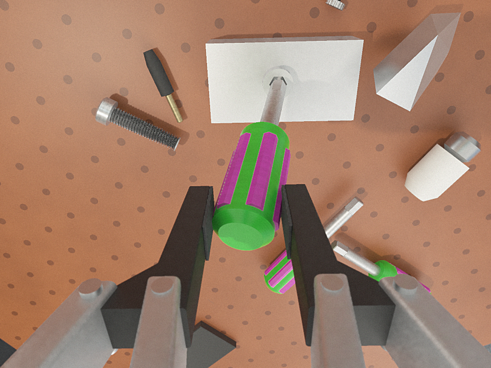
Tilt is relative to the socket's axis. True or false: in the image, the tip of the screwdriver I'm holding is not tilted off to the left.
True
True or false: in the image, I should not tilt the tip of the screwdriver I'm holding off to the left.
False
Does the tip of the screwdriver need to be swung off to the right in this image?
No.
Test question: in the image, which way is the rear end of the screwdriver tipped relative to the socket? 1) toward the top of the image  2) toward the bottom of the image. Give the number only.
2
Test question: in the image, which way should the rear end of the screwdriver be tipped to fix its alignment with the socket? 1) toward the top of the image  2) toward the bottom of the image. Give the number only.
1
